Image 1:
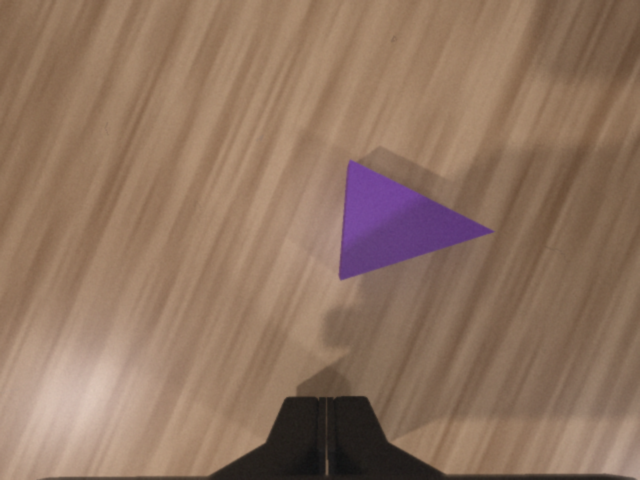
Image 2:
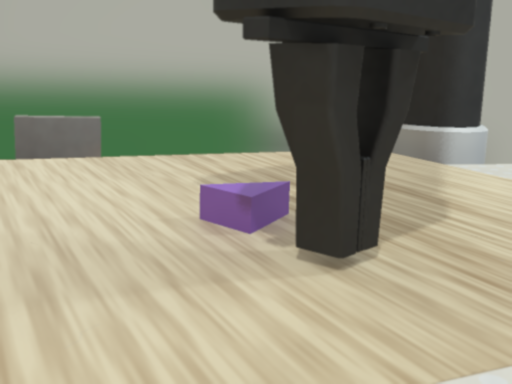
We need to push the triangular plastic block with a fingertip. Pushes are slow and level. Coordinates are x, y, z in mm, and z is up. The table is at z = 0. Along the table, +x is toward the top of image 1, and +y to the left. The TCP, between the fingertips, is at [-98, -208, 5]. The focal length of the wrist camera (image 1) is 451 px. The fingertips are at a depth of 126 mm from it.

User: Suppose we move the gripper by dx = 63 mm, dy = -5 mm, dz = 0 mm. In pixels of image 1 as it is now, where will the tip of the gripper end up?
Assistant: [343, 206]

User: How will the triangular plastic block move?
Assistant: It slides, and turns clockwise by about 65° (seen from above).

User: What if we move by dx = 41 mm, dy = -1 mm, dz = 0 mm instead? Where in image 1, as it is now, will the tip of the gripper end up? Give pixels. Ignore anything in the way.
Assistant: [329, 285]

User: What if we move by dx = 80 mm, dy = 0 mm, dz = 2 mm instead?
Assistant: [326, 144]
